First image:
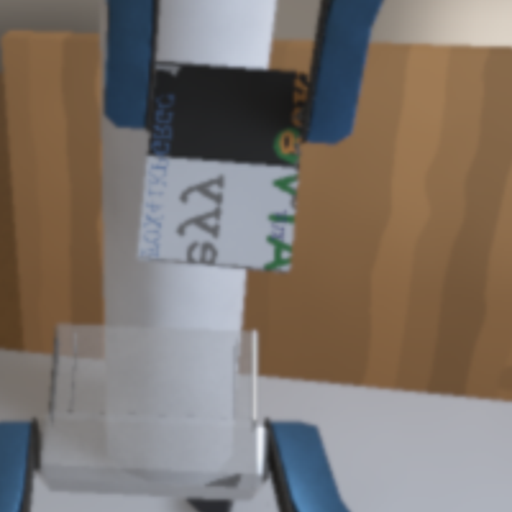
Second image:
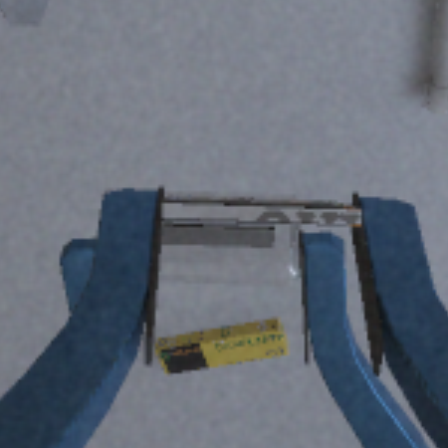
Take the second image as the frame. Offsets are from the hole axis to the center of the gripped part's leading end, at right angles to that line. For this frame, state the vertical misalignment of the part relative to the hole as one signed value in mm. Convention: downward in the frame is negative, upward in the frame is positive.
-1.4 mm
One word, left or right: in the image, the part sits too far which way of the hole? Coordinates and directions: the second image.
right
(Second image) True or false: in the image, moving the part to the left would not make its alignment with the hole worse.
True
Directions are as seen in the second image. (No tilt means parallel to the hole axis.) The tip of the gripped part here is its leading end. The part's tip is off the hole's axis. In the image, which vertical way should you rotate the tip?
Down
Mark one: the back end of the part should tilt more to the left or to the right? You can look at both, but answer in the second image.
left
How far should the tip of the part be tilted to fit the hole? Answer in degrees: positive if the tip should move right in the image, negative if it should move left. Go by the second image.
+2°
